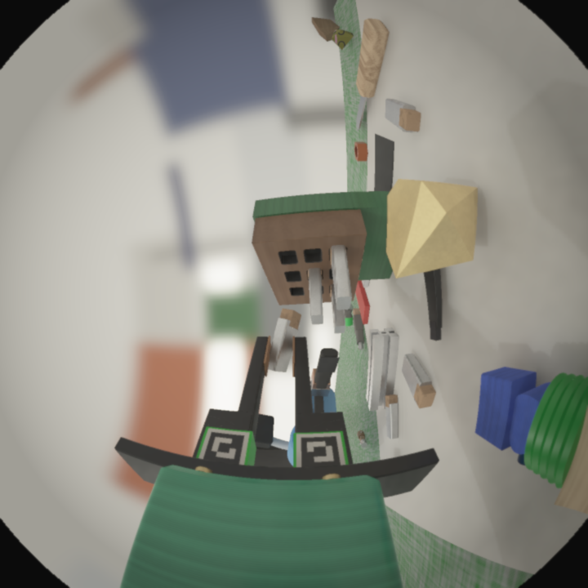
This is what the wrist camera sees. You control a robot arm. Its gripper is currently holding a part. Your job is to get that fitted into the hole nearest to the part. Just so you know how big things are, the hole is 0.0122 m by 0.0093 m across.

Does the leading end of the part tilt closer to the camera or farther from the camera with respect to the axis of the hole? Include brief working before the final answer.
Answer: If it were straight, the part would be seen about 67° from end-on
It's seen about 80° from end-on
Its back end leans 80 - 67 = 13° farther from the camera, so its leading end points closer to the camera
Final answer: Closer
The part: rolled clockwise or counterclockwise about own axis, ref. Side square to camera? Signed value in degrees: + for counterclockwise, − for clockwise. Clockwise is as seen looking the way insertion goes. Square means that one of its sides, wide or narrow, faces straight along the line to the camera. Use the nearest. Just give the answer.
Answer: 31
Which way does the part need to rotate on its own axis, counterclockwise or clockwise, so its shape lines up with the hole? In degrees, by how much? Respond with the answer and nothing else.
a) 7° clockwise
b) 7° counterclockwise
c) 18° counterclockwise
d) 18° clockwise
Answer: d
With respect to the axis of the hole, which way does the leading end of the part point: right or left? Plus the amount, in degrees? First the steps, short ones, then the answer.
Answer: Leading end at (292, 311)
30 mm back along its center line: (279, 360)
If it were straight, that would be at (291, 361)
The difference has a component of 13.3 px left
At about 1.76 px/mm, that's 13.3 / 1.76 = 7.6 mm
Its back end leans asin(7.6 / 30) = 15° that way, so its leading end points right
Final answer: 15° right
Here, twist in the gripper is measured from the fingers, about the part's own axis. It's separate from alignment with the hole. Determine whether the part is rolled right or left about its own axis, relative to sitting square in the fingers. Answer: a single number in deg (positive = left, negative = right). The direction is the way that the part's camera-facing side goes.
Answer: 28
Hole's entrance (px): (293, 276)
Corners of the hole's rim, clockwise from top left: (284, 272), (299, 270), (301, 281), (287, 282)
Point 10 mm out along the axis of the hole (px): (293, 290)
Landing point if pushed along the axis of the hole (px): (292, 280)
